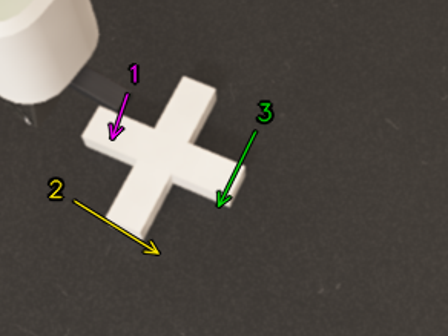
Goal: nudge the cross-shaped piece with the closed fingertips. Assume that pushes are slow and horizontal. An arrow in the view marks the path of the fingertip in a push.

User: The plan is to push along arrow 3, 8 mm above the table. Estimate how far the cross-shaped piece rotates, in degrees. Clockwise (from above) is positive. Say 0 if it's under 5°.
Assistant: 31
